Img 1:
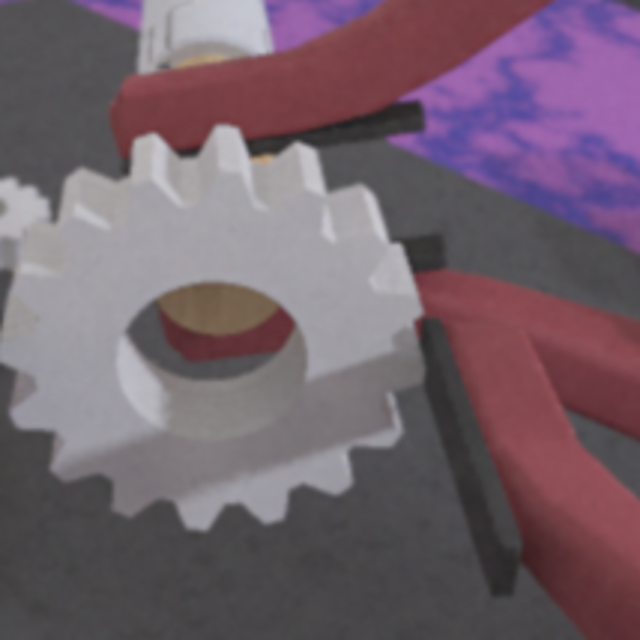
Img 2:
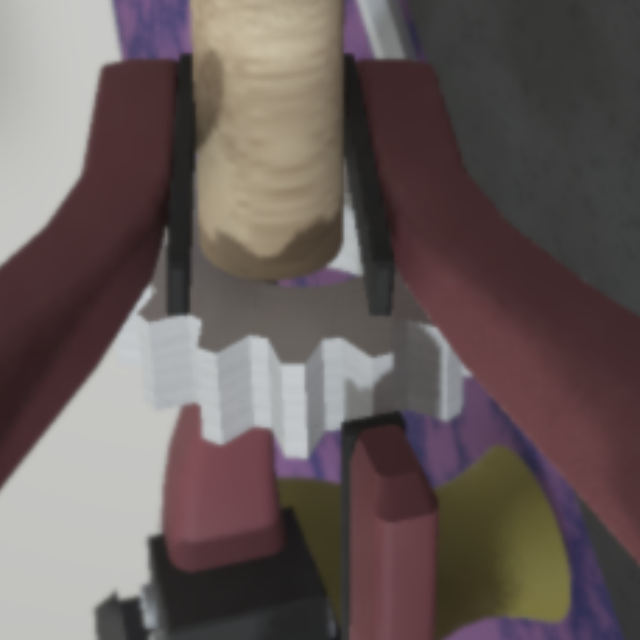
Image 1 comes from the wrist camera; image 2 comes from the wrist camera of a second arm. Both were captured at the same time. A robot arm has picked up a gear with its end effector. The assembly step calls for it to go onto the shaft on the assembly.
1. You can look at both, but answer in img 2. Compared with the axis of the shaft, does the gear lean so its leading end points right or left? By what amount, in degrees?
1° left
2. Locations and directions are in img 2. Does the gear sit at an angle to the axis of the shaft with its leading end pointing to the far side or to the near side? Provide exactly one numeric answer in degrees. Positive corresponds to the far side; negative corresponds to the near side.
0
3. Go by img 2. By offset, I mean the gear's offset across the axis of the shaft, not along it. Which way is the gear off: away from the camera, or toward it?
away
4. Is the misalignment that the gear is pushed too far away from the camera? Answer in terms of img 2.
Yes
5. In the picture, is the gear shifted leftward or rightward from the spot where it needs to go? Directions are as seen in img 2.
It's shifted rightward.
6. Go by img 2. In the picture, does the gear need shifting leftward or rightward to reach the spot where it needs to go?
It needs shifting leftward.
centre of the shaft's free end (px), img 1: (220, 273)
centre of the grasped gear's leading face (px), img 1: (210, 308)
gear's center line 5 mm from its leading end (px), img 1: (211, 337)
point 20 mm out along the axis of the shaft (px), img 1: (228, 397)
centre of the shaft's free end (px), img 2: (271, 238)
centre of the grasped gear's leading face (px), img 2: (303, 233)
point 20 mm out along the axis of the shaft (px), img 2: (274, 417)
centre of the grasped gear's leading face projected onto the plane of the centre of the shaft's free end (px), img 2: (303, 227)
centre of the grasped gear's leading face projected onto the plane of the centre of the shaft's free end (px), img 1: (209, 304)
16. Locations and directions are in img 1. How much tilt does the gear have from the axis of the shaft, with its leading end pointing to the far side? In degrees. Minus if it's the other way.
-2
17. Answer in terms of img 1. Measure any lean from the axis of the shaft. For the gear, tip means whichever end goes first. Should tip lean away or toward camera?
away
